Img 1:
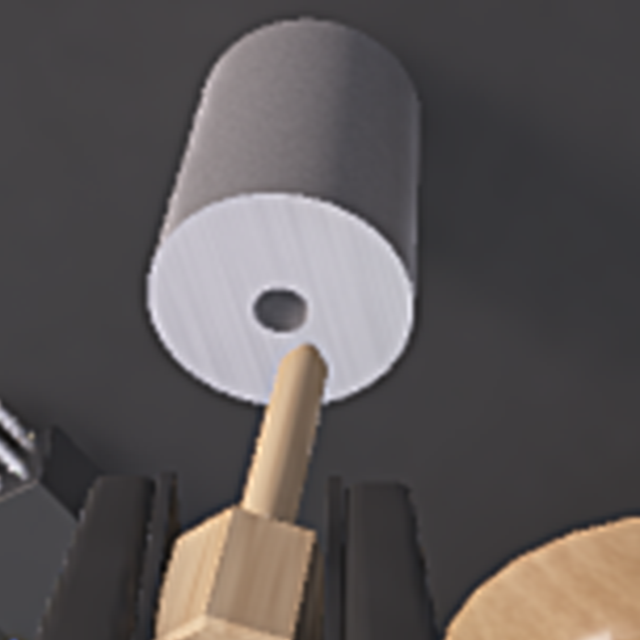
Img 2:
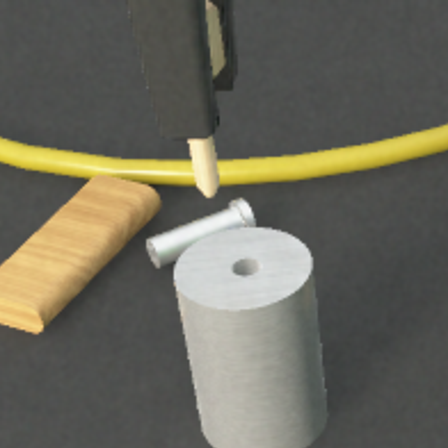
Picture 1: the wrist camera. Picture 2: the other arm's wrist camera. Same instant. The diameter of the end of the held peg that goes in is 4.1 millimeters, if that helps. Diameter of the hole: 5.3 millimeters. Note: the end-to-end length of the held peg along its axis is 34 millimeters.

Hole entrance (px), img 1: [281, 310]
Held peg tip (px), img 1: [308, 349]
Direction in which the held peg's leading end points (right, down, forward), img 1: [0.18, -0.61, 0.77]
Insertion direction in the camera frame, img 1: [0.11, -0.61, 0.79]
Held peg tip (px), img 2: [210, 194]
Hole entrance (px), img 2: [246, 267]
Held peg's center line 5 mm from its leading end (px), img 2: [205, 169]
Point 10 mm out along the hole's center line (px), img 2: [239, 217]
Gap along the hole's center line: 12.2 mm
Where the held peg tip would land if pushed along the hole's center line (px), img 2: [219, 254]
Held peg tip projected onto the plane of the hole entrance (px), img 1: [320, 264]
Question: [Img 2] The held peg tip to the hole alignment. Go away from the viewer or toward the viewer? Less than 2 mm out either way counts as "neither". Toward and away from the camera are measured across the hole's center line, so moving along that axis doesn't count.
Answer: Toward
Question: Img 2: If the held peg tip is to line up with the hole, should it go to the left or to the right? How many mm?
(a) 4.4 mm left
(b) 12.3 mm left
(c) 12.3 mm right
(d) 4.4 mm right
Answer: d
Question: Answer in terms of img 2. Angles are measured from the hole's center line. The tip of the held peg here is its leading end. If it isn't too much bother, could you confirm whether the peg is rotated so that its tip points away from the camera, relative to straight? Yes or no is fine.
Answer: Yes
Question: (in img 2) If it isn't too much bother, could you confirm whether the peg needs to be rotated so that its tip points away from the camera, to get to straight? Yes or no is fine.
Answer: No
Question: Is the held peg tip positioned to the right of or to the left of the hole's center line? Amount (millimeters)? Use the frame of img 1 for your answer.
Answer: Right, 2.9 mm
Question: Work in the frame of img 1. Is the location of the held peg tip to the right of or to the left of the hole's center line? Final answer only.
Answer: Right
